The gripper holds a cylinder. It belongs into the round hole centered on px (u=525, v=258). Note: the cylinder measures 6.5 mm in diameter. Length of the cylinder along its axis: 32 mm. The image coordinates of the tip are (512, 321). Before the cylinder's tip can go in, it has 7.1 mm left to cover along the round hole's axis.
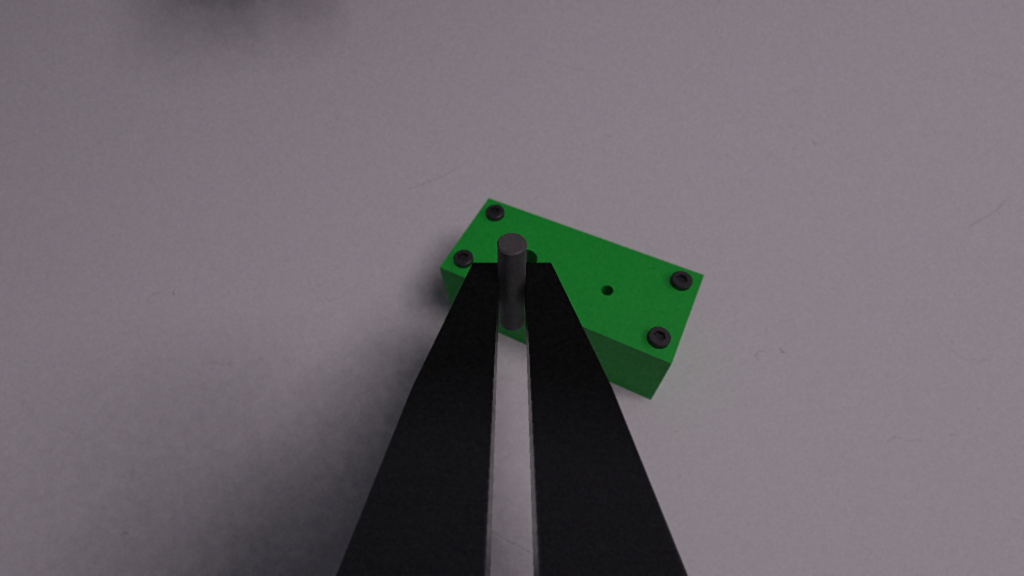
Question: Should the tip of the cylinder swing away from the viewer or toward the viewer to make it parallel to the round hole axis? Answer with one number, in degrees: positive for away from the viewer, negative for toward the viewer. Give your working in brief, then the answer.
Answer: If it were straight, the cylinder would be seen about 29° from end-on
It's seen about 33° from end-on
Its back end leans 33 - 29 = 4° away from the viewer, so its tip points toward the viewer
So: 4
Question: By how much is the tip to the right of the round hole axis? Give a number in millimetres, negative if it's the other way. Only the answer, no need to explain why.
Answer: -4.9
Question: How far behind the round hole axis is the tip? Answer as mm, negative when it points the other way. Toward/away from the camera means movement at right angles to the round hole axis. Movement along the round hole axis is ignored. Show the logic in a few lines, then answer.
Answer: Tip at (512, 321), round hole at (525, 258)
Gap along the axis ≈ 7.1 mm
Pushed straight in, it lands at (513, 333)
Its miss has a component of 73.5 px toward the viewer
Scale that way ≈ 2.87 px/mm
Offset = 73.5 / 2.87 = 25.6 mm
So: -25.6
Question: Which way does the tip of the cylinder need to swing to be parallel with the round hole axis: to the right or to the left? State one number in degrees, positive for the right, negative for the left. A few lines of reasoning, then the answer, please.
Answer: Tip at (512, 321)
30 mm back along its center line: (511, 247)
If it were straight, that would be at (506, 254)
The difference has a component of 5.8 px to the right
At about 4.58 px/mm, that's 5.8 / 4.58 = 1.3 mm
Its back end leans asin(1.3 / 30) = 2° that way, so its tip points to the left
So: 2
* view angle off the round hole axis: 36°
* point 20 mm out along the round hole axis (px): (524, 215)
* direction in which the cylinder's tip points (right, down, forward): [0.00, 0.59, 0.80]
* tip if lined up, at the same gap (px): (525, 244)
